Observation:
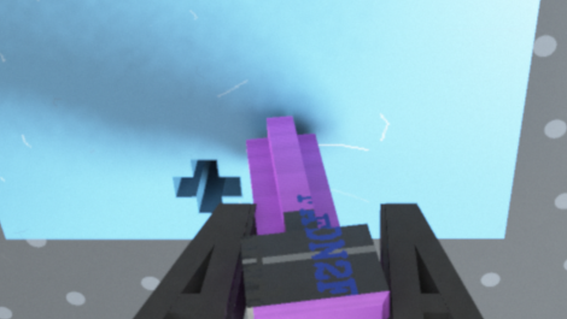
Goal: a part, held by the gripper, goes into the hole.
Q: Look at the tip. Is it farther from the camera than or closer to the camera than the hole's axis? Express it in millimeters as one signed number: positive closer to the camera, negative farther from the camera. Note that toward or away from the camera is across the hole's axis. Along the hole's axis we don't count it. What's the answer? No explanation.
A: 13
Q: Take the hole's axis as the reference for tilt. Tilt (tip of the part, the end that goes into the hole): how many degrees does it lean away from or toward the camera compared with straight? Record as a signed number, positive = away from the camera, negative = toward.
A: 6°
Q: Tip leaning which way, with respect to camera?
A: Away from the camera.
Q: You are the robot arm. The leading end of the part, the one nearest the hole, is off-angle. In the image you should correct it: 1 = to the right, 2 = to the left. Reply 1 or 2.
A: 1
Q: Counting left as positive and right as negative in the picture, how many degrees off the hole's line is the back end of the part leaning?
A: -9°
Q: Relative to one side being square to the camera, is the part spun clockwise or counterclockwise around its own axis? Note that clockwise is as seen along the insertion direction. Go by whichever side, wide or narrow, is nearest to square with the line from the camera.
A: clockwise
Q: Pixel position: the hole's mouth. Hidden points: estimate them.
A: [207, 187]
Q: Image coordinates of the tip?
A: [281, 147]
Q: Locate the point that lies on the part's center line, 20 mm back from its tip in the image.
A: [295, 217]
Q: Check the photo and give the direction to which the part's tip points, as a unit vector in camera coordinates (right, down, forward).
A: [-0.17, -0.54, 0.82]
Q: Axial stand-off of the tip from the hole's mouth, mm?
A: 2 mm
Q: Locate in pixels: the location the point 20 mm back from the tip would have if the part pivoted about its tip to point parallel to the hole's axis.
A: [271, 227]
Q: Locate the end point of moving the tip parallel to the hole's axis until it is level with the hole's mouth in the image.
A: [282, 139]
